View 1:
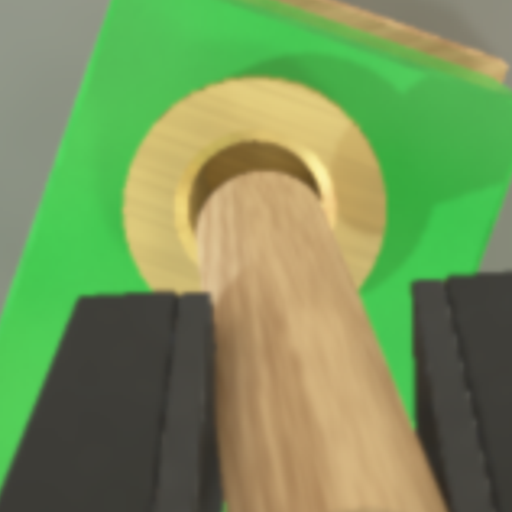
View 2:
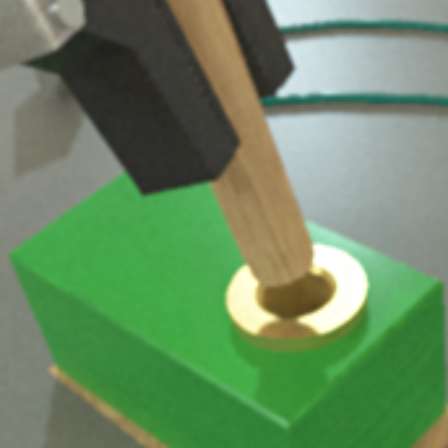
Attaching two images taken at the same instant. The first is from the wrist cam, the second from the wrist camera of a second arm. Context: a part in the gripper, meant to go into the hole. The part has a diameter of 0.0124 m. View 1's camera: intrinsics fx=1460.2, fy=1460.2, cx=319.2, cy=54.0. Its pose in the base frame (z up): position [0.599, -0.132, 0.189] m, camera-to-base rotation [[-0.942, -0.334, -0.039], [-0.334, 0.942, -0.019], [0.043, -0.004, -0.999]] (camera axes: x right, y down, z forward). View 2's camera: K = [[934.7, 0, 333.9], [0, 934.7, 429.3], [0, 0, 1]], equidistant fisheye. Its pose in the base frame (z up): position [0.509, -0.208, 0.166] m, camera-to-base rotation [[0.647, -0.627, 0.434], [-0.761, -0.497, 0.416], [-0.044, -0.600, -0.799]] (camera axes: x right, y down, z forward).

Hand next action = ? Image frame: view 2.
Swing the part's back end 9° right, pivoting on its tip. Move the part 1.5 mm right. Then guide it straight in.
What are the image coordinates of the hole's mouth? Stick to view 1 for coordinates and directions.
(255,209)
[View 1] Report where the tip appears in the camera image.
(263,235)
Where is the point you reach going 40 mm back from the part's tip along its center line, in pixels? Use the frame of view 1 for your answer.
(310,425)
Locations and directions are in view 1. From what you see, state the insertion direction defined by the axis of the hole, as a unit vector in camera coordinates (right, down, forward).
[-0.02, -0.07, 1.00]
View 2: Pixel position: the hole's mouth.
(296,289)
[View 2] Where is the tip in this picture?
(282,261)
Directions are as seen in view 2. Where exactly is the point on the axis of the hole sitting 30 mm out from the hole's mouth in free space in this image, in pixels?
(272,154)
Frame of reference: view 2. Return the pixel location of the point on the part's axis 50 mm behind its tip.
(183,22)
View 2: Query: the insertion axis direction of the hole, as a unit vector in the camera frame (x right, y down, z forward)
[0.10, 0.64, 0.77]
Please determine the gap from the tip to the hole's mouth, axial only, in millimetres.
7.4 mm
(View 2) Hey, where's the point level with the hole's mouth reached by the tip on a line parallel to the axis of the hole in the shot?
(288,291)
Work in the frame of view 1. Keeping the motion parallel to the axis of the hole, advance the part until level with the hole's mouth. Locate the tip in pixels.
(264,221)
